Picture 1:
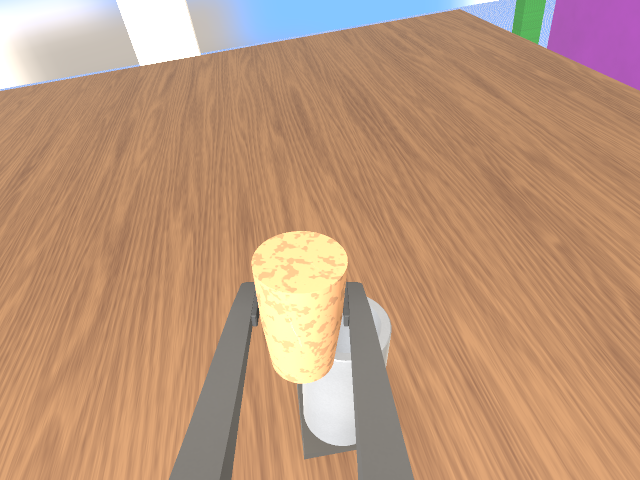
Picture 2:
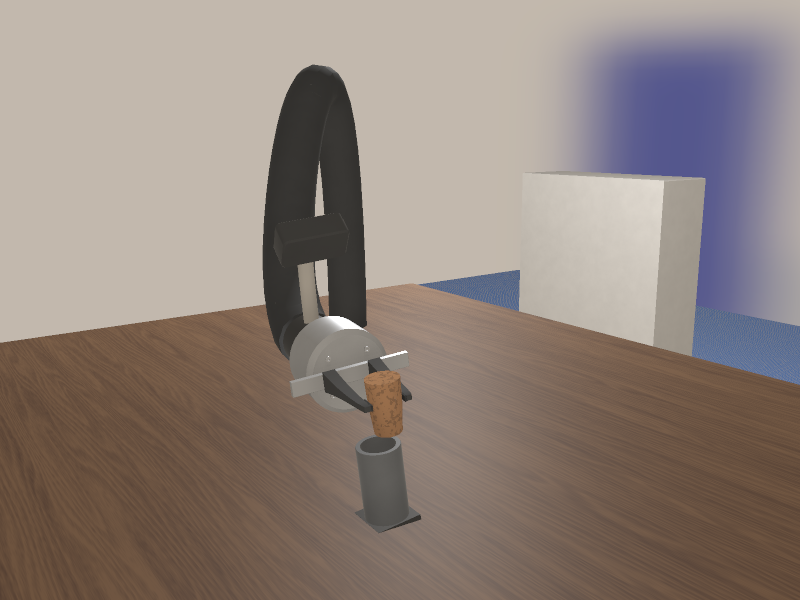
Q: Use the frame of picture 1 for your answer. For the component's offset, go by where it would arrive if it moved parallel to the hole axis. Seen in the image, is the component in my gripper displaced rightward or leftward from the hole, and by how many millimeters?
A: Leftward, 14.9 mm
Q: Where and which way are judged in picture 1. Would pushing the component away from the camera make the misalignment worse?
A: No
